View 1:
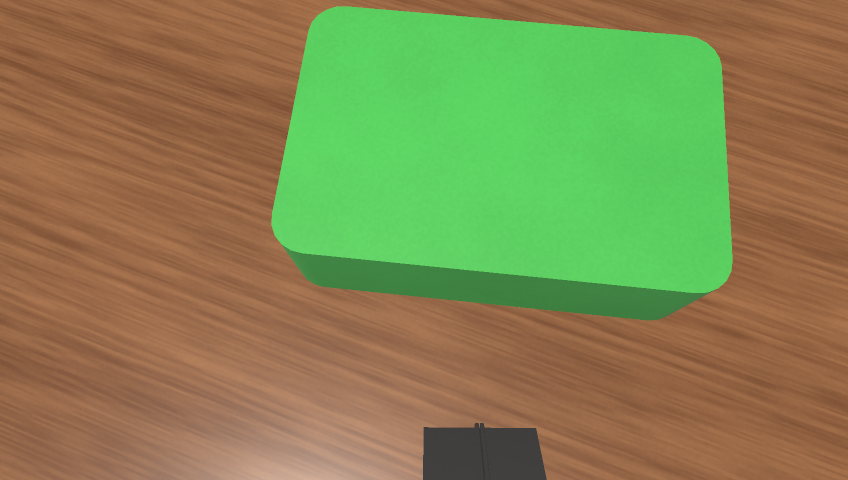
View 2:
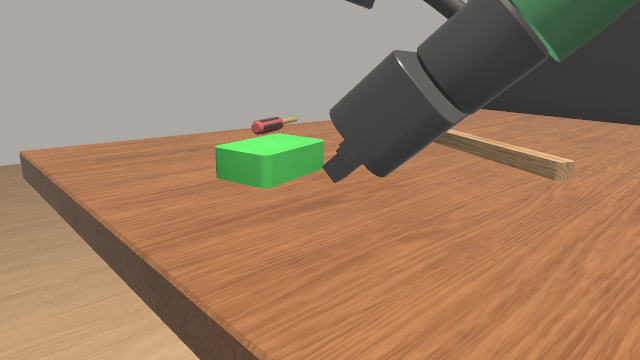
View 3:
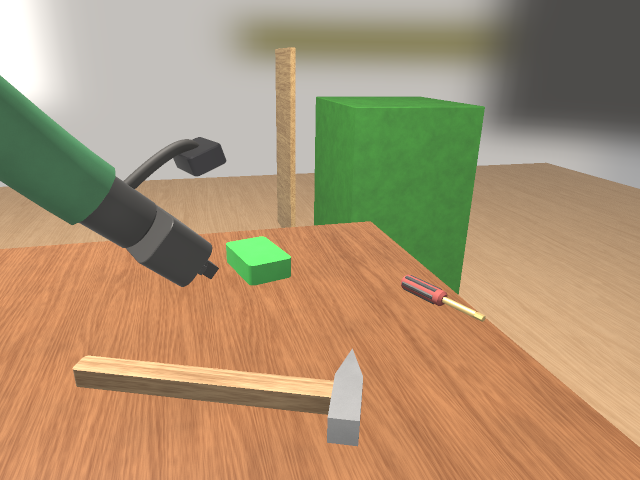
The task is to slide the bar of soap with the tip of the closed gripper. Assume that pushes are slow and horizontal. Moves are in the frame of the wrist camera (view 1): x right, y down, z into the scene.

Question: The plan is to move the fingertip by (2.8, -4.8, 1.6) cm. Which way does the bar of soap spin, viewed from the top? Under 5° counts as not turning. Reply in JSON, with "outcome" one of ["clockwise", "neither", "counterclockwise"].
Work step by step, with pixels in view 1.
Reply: The push goes from (477, 454) to (598, 214).
In view 1, it goes mostly up.
The center of mass is at (498, 165). Projected to the push's height, it's at (497, 172).
The push's line passes right of the center of mass.
Pushing up, right of the center of mass, turns it counterclockwise.
Answer: {"outcome": "counterclockwise"}
